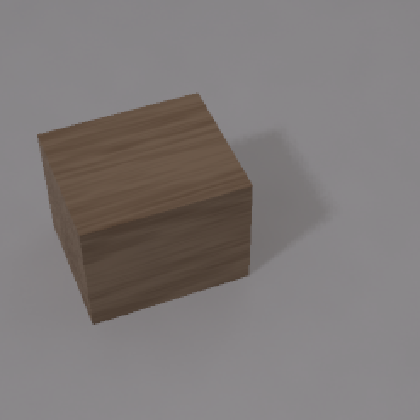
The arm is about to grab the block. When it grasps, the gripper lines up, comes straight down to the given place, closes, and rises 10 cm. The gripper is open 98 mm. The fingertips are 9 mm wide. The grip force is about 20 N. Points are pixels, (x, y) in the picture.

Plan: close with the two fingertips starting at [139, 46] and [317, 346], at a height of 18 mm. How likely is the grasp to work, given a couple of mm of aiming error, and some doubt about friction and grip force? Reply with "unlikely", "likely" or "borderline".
likely
